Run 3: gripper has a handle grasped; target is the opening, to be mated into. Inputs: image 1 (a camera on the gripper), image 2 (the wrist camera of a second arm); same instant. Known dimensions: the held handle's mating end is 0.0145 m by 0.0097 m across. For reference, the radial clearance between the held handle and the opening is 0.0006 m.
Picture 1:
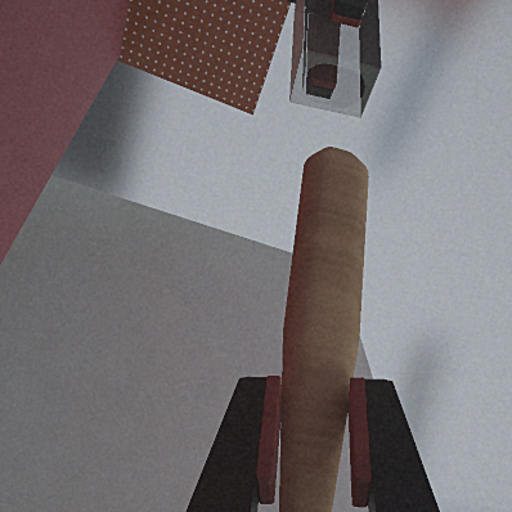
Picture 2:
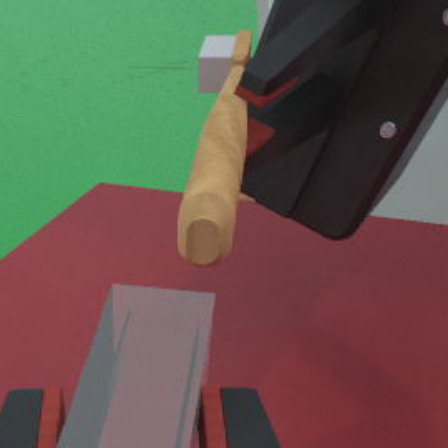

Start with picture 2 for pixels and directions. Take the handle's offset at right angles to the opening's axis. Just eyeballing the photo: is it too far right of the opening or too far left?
It's too far right.
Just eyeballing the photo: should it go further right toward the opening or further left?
It should go further left.
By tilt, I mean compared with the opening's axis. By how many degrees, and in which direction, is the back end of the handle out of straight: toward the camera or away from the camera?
3.9°, away from the camera
